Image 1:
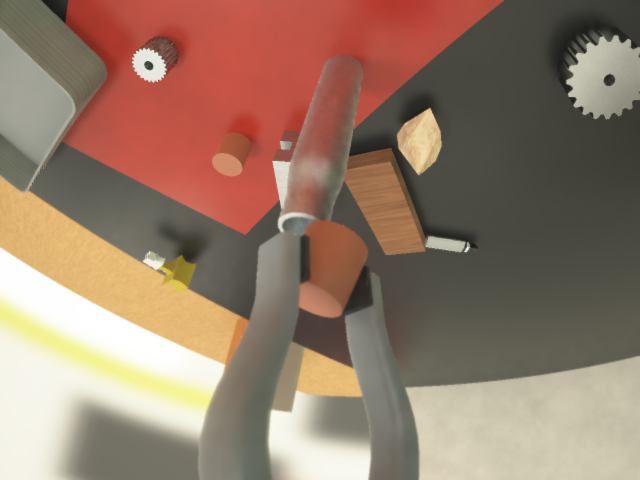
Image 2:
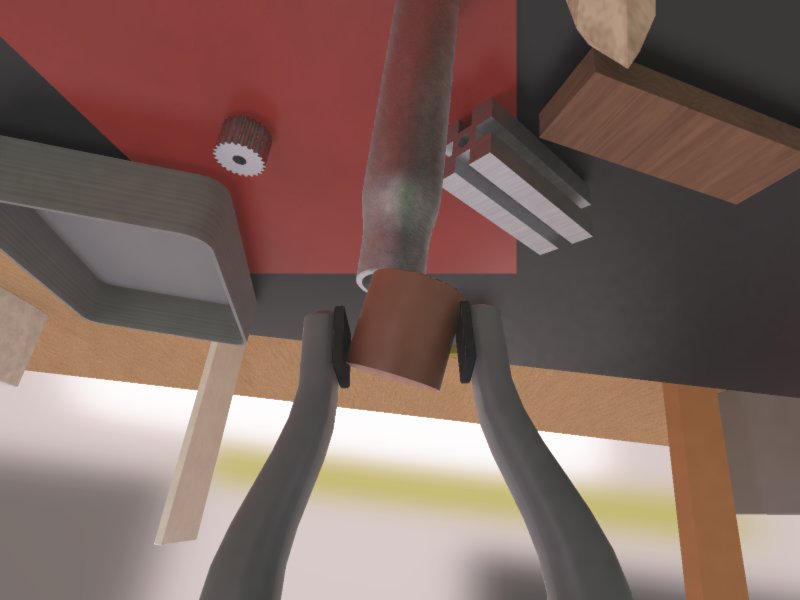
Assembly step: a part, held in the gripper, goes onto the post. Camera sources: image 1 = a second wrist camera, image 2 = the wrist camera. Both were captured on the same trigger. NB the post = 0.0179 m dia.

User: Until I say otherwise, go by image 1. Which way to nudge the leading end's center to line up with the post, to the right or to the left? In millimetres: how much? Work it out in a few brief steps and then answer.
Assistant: Leading end at [336, 242], post at [302, 229]
Gap along the axis ≈ 4.2 mm
Pushed straight on, it lands at [338, 232]
Its miss has a component of 35.9 px to the right
Scale that way ≈ 2.92 px/mm
Offset = 35.9 / 2.92 = 12.3 mm
Final answer: 12.3 mm left
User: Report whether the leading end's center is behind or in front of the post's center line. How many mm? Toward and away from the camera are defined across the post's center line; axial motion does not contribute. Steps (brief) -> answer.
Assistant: Image 1: leading end at [336, 242], post at [302, 229]
Image 2: leading end at [418, 286], post at [389, 285]
Let g be the gap along the axis, d the offset away from image 1's camera, and s the offset to the right in image 1
s ≈ 12.3 mm
In image 1 it looks 1.4 mm out along the axis: 0.83 g + 0.56 d - 0.03 s = 1.4
In image 2 it looks 6.8 mm across the axis (right is positive): 0.7 d + 0.72 s = 6.8
Solving: g = 4.1 mm, d = -2.9 mm
Final answer: 2.9 mm in front
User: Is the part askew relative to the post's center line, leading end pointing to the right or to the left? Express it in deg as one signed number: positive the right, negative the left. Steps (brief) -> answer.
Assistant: Leading end at [336, 242]
20 mm back along its center line: [311, 292]
If it were straight, that would be at [327, 297]
The difference has a component of 16.2 px to the left
At about 3.27 px/mm, that's 16.2 / 3.27 = 5.0 mm
Its rear end leans asin(5.0 / 20) = 14° that way, so its leading end points to the right
Final answer: +14
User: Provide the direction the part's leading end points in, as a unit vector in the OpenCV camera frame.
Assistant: [0.41, -0.77, 0.50]
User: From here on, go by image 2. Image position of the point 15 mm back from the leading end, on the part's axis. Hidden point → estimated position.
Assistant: [400, 347]
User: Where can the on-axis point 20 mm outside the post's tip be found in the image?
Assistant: [380, 359]
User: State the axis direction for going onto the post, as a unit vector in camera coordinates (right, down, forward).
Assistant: [0.11, -0.91, 0.40]
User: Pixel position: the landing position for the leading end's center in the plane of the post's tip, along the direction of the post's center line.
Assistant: [420, 270]
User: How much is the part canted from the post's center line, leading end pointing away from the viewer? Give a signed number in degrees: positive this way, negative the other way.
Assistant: -11
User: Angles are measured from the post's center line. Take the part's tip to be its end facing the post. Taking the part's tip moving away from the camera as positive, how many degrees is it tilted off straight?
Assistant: -11°
